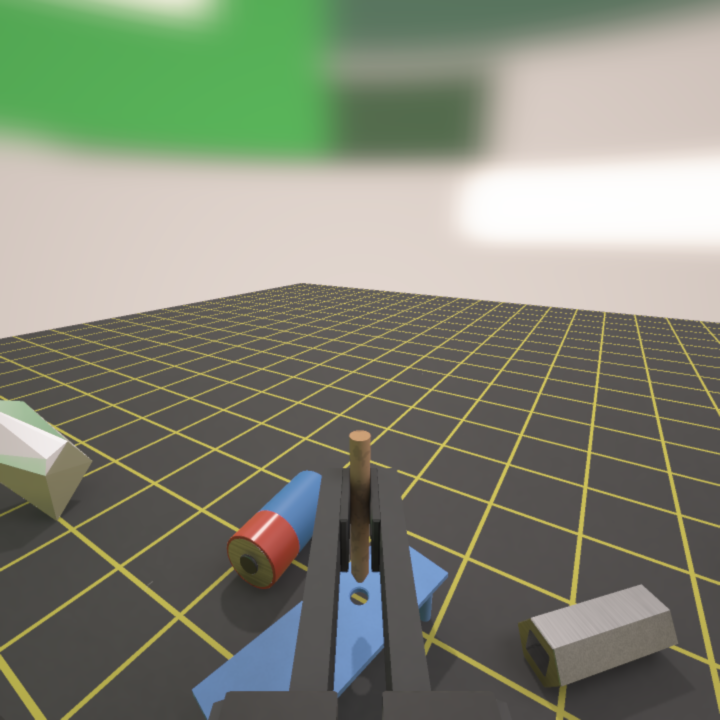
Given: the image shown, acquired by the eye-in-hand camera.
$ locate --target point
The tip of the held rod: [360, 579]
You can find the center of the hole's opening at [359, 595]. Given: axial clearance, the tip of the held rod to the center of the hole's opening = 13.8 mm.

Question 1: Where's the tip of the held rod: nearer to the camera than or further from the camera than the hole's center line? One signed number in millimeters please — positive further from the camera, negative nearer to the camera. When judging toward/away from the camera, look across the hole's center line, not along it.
-5
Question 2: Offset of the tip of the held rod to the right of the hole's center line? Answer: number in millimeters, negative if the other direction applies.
0
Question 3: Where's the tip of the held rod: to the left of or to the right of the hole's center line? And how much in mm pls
0 mm
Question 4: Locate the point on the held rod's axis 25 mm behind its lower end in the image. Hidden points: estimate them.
[360, 517]
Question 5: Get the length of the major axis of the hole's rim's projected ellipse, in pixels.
19
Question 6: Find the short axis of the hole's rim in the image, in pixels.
17
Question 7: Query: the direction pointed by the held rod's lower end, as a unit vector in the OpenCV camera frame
[0.00, 0.94, 0.33]
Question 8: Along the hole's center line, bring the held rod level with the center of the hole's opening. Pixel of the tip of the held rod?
[360, 610]
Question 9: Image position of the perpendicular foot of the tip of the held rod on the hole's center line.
[359, 565]
